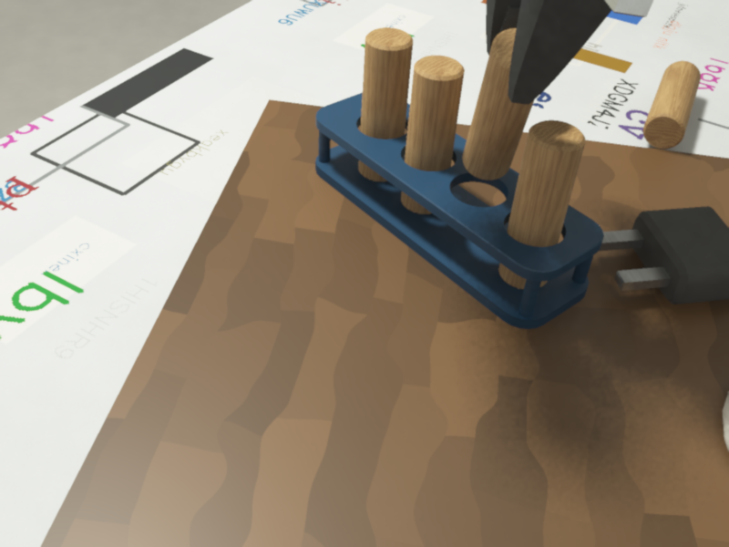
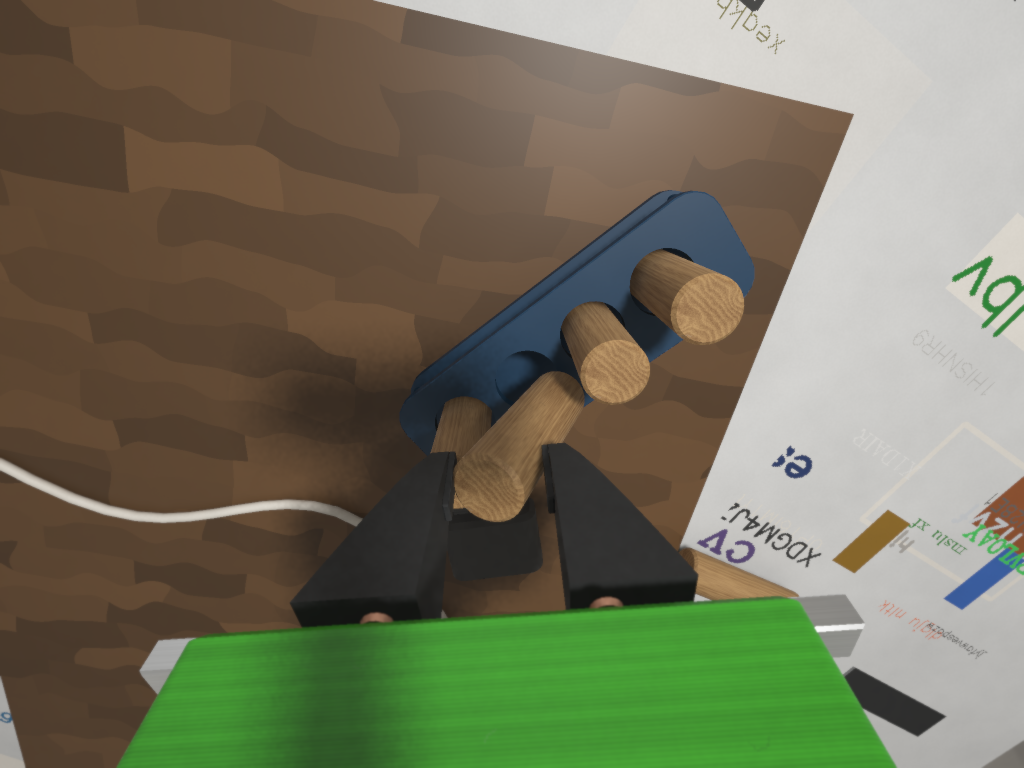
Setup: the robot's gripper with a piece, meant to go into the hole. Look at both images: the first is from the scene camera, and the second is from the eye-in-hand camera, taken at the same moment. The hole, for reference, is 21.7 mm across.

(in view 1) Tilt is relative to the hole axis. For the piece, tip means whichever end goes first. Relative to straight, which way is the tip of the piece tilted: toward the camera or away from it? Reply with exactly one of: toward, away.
away

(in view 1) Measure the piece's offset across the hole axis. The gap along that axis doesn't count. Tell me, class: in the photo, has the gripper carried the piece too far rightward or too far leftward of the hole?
It has carried it too far rightward.

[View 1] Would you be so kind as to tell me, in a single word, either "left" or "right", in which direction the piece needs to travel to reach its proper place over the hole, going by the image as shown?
left

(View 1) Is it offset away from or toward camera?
Away

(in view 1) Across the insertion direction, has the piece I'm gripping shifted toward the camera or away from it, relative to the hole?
It has shifted away from the camera.

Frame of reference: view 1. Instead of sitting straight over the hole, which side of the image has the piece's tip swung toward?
Left

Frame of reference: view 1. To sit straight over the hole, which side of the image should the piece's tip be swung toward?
Right

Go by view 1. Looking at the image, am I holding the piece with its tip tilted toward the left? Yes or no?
Yes
